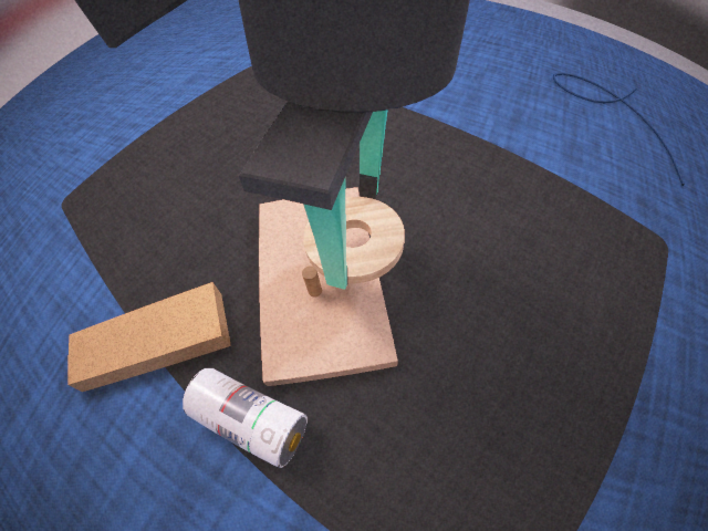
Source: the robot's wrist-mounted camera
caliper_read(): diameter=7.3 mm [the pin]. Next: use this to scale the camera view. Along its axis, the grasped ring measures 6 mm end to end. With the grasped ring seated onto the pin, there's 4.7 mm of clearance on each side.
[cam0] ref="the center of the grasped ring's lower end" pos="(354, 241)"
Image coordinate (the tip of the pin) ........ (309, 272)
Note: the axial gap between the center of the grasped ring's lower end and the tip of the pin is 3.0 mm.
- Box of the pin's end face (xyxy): [301, 266, 317, 279]
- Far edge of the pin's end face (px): (308, 266)
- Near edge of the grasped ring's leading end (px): (364, 282)
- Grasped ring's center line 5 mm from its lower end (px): (353, 234)
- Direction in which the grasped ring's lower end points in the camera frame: [0.07, 0.55, 0.83]
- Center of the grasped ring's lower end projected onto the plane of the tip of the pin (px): (354, 244)
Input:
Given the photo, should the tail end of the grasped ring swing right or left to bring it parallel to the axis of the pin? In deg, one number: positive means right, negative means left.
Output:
0
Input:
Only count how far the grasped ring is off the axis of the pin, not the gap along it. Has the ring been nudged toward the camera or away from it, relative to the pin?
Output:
Away from it
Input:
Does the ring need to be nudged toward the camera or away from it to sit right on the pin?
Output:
Toward it
